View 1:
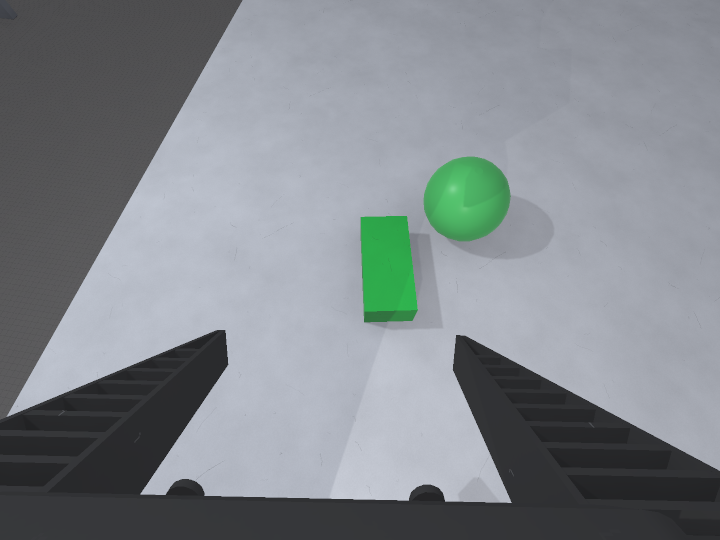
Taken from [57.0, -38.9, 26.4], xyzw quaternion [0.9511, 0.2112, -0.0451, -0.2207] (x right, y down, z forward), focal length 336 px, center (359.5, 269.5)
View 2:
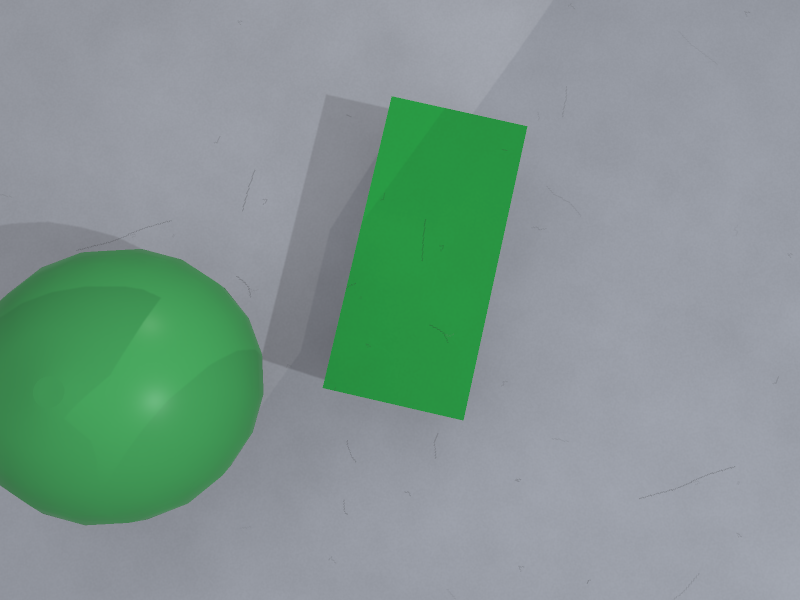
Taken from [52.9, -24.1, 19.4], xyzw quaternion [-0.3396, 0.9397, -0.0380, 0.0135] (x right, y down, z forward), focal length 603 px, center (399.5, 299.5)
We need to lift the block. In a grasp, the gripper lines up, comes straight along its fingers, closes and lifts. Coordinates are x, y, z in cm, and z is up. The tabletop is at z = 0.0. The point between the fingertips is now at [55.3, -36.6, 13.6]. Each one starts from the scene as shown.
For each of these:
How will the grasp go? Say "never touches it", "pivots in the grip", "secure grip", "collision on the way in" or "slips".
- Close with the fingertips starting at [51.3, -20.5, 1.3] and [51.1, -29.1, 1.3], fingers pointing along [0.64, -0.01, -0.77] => slips
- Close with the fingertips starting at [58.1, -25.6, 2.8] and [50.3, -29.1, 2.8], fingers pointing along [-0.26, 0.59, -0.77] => secure grip
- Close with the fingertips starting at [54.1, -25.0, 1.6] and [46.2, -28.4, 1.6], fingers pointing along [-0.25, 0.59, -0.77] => collision on the way in
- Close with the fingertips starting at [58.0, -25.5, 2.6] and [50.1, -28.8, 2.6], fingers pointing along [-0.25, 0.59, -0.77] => secure grip
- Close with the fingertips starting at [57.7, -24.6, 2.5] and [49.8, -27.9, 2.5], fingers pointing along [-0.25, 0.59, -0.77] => secure grip
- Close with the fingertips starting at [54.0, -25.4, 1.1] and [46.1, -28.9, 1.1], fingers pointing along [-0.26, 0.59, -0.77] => collision on the way in
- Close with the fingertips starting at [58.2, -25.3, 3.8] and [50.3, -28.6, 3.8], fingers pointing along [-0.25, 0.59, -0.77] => never touches it
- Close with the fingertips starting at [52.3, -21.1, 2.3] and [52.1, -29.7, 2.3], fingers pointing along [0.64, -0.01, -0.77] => slips
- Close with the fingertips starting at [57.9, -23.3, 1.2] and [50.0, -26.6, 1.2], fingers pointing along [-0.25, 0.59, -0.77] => secure grip
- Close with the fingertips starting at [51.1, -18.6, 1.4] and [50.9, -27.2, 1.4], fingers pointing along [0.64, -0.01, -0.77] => slips
